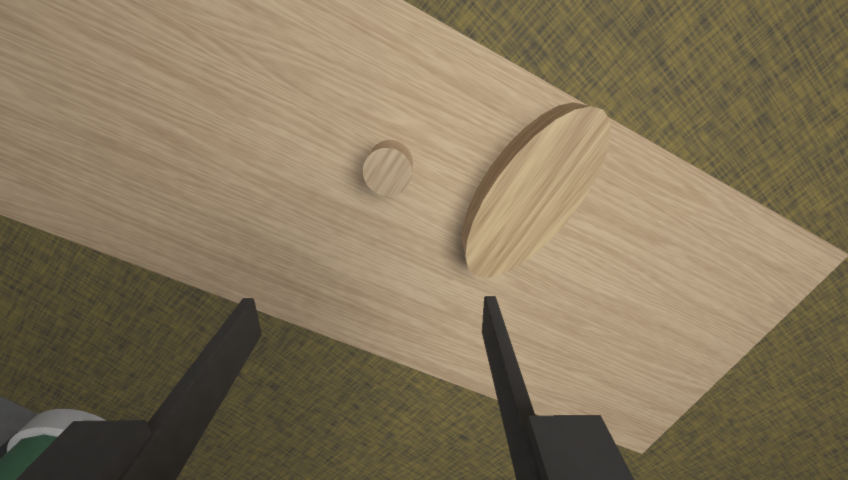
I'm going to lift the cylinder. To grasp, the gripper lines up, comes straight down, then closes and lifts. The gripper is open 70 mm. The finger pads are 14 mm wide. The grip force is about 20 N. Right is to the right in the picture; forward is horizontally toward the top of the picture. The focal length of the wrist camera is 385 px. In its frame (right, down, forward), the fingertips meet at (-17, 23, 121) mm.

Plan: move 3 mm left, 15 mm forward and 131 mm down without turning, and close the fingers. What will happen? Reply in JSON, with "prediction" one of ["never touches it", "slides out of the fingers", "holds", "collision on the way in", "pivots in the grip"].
{"prediction": "holds"}

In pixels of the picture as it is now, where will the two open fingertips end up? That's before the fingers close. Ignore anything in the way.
(331, 168) and (446, 167)
